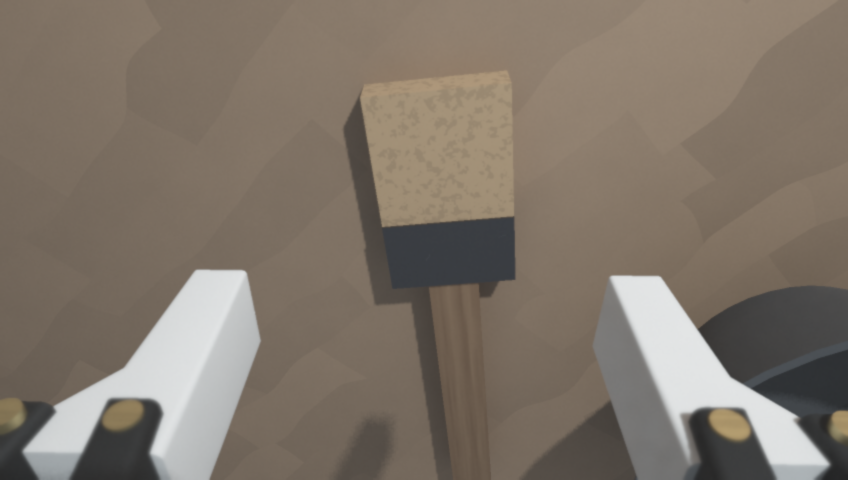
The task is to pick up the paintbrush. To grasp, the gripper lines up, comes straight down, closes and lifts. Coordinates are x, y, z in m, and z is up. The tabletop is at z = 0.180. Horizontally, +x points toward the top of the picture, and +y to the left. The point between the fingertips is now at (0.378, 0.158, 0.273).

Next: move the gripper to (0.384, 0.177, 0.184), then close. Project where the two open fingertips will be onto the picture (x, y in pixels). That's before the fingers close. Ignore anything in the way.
(264, 108) and (470, 110)

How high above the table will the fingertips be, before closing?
0.004 m

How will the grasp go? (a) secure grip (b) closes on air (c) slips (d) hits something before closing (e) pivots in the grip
d
